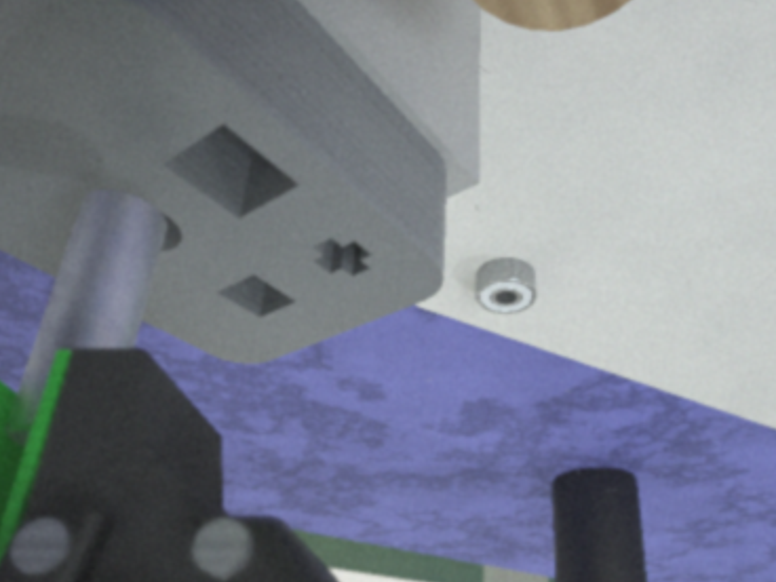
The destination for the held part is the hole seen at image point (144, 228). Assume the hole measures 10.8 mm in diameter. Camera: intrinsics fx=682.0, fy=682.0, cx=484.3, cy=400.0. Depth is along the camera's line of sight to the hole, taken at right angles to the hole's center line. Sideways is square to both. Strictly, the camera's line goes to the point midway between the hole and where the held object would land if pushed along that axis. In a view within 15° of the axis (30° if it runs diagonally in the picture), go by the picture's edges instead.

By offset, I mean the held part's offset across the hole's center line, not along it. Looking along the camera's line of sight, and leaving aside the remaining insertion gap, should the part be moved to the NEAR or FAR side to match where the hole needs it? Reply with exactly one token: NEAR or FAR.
FAR
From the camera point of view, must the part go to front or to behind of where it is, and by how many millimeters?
To behind, 13.4 mm
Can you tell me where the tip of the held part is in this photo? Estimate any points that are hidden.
(126, 212)
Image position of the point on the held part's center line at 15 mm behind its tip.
(96, 311)
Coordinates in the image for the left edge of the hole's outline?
(105, 215)
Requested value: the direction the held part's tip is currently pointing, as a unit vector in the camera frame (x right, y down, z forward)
[0.04, -0.92, 0.39]
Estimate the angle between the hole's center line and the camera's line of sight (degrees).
54.4°
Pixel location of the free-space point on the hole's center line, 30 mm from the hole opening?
(94, 405)
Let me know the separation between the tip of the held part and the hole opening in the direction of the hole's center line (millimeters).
8.0 mm
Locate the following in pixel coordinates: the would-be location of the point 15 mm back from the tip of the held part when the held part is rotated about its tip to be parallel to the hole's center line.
(98, 308)
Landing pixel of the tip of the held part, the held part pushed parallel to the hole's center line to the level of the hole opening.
(140, 166)
